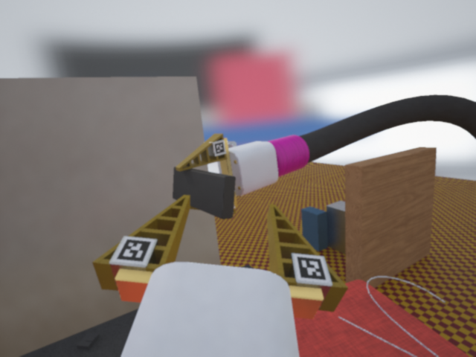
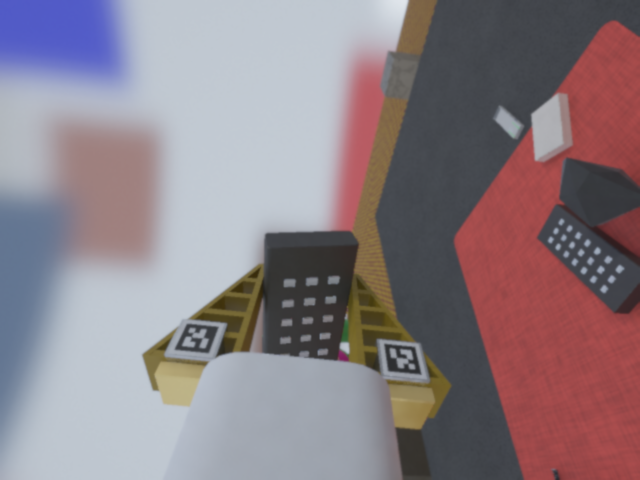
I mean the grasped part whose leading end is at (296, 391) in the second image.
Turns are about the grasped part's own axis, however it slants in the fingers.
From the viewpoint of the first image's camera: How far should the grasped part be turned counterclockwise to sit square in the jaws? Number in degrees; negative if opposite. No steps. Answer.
16

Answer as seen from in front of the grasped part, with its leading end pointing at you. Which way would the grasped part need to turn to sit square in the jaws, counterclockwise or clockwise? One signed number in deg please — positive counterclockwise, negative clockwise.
16
